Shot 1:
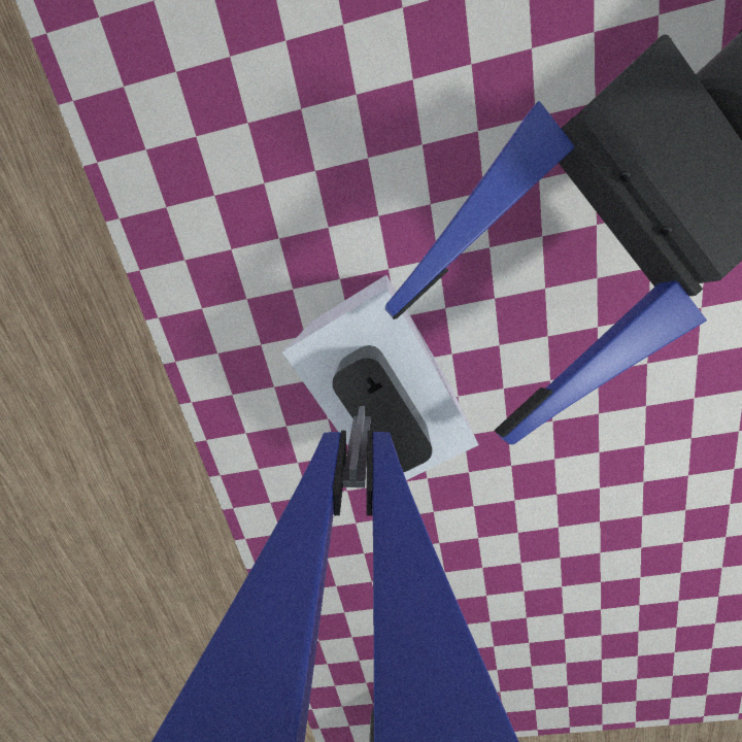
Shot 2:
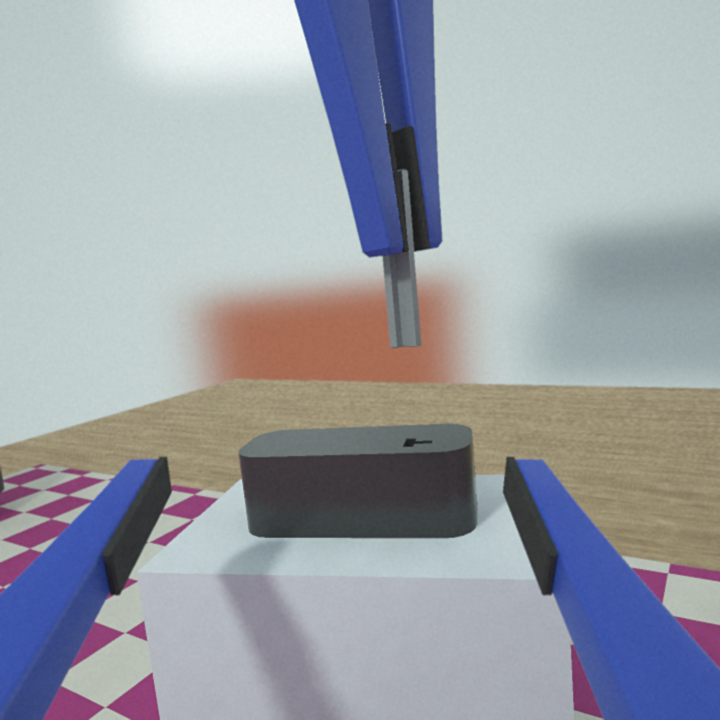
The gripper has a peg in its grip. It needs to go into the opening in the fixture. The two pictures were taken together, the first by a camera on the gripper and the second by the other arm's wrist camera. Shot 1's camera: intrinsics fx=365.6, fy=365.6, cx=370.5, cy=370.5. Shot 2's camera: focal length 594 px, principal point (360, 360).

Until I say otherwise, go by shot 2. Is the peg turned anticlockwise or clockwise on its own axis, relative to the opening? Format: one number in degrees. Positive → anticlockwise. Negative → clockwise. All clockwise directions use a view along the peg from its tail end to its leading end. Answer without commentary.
-31.4
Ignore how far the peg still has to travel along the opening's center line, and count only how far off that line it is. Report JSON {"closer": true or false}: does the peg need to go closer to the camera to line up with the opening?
{"closer": true}
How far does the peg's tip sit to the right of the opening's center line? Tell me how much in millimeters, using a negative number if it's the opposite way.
-0.4
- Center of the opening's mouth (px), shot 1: (372, 384)
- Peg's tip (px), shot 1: (362, 413)
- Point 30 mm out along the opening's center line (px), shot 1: (370, 407)
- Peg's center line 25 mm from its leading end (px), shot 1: (358, 439)
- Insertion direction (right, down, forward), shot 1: [0.04, -0.32, 0.95]
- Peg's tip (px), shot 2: (408, 346)
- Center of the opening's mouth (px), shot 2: (418, 442)
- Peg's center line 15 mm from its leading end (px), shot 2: (404, 296)
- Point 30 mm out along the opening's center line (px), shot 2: (410, 344)
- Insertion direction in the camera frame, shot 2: [0.10, 0.98, 0.15]
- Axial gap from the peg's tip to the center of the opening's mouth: 28.6 mm
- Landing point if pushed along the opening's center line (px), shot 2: (416, 437)
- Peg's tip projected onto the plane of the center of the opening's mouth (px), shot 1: (365, 390)
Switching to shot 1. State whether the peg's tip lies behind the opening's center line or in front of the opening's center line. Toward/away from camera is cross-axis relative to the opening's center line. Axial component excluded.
Behind
